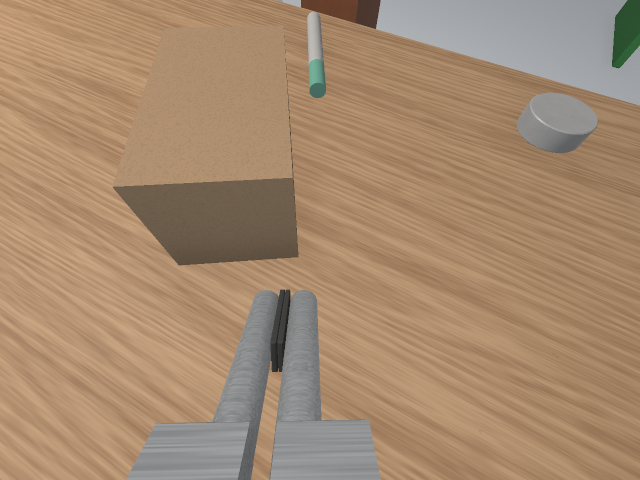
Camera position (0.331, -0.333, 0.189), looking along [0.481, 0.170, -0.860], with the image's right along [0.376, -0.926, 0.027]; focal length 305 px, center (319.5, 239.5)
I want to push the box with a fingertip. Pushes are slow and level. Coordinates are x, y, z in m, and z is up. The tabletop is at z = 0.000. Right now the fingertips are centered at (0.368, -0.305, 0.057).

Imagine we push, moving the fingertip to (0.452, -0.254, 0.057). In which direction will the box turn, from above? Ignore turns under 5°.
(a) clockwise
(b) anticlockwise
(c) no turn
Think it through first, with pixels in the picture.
The push goes from (285, 301) to (269, 148).
In the picture, it goes mostly up.
The center of mass is at (232, 143). Projected to the push's height, it's at (226, 122).
The push's line passes right of the center of mass.
Pushing up, right of the center of mass, turns it counterclockwise.
Answer: b
